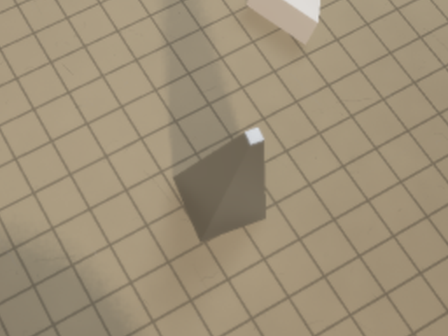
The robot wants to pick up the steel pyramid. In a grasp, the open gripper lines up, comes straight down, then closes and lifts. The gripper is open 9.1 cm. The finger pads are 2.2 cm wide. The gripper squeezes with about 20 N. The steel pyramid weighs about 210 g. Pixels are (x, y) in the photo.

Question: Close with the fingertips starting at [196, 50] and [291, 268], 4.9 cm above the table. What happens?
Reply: It's held firmly, and lifts cleanly.
